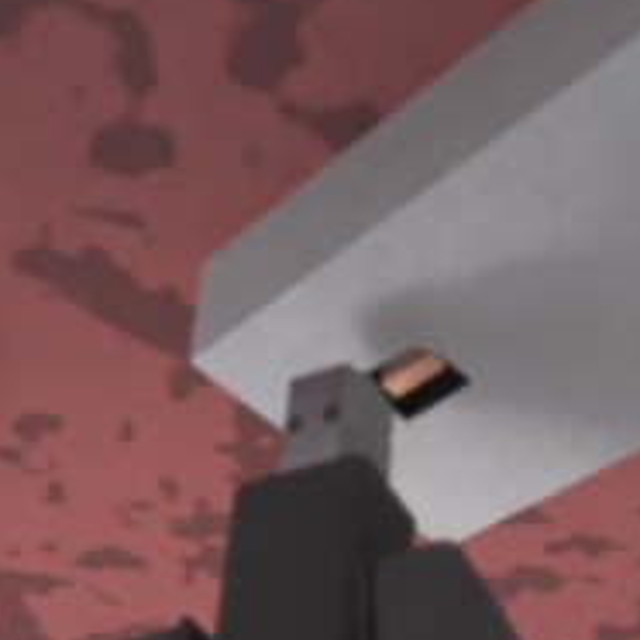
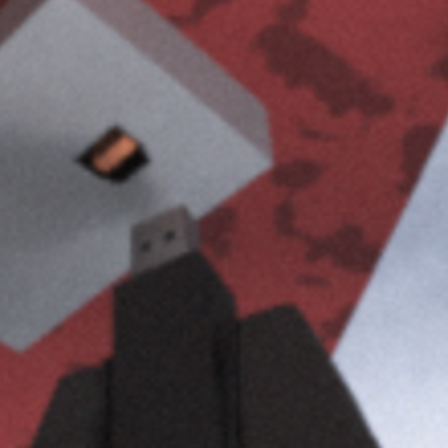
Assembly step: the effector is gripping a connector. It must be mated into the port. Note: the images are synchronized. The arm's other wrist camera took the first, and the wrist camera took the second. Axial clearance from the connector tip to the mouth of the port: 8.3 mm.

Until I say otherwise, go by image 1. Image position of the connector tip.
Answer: (337, 394)
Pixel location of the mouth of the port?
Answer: (414, 381)
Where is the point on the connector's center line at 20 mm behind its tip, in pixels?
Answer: (318, 580)
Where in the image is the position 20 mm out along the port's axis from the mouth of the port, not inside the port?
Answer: (412, 544)
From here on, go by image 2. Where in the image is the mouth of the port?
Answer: (115, 158)
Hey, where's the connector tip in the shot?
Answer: (169, 231)
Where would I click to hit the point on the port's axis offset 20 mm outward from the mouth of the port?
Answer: (109, 259)
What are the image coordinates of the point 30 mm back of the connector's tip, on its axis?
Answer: (182, 404)
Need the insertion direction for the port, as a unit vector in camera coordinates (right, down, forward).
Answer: [-0.03, -0.80, 0.60]
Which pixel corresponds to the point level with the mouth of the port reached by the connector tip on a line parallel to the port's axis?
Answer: (169, 192)
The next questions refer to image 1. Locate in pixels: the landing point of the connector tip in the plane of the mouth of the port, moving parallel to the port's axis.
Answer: (340, 329)
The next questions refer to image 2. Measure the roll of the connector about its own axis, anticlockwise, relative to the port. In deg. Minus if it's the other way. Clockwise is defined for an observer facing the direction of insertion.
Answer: -16
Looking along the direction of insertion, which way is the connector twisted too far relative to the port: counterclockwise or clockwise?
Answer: clockwise
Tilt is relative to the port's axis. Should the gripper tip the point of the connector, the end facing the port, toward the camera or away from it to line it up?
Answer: Toward the camera
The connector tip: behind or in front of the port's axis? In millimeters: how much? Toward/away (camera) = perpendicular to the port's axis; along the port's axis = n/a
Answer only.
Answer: Behind, 5.9 mm
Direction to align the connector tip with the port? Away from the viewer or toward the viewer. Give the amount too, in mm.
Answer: Toward, 5.9 mm
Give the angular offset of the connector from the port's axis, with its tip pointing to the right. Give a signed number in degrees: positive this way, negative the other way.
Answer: -2
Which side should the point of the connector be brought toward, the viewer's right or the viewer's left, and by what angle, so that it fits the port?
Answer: The viewer's right, 2°
